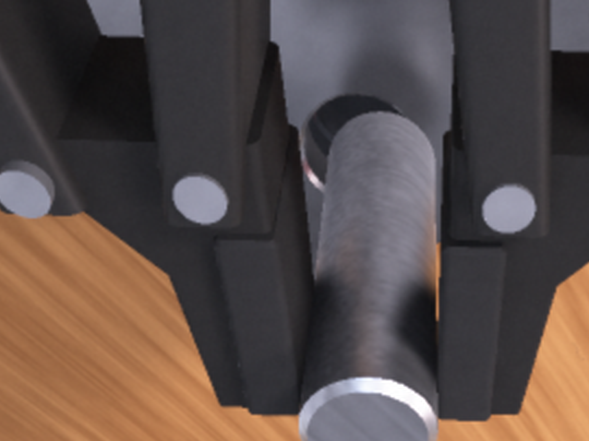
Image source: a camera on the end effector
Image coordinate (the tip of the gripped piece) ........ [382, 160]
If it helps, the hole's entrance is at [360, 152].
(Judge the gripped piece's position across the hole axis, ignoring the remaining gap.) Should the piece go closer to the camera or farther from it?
Farther

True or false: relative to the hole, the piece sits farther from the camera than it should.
False

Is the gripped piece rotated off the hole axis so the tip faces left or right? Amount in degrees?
1° left

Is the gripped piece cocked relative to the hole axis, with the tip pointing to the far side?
yes
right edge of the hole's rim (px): [416, 160]
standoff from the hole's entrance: 7.6 mm
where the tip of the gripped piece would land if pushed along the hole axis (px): [384, 130]
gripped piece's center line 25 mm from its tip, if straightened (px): [372, 277]
